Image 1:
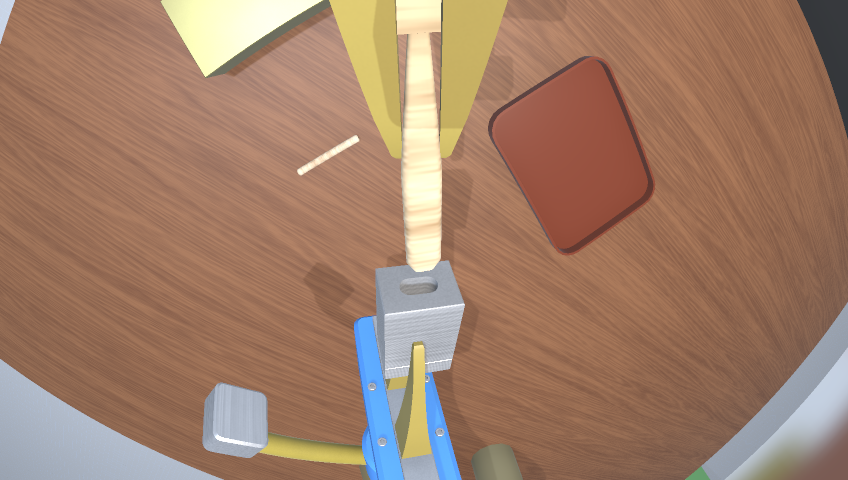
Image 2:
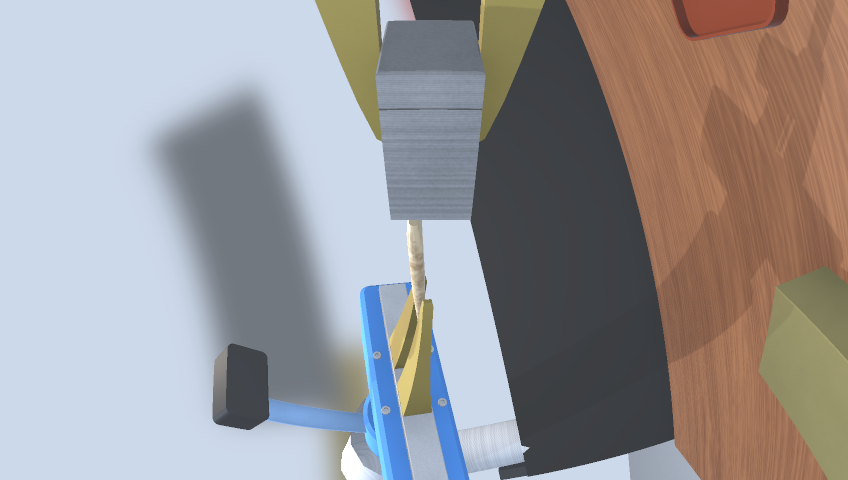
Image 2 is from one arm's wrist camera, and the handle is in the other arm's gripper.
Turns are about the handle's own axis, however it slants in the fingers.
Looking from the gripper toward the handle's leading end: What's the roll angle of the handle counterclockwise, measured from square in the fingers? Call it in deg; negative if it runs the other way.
12
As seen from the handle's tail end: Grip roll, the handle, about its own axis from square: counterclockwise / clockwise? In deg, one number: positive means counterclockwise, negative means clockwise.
12
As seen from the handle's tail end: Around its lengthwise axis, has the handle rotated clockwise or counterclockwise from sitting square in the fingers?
Counterclockwise
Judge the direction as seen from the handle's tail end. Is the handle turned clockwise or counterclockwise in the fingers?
Counterclockwise
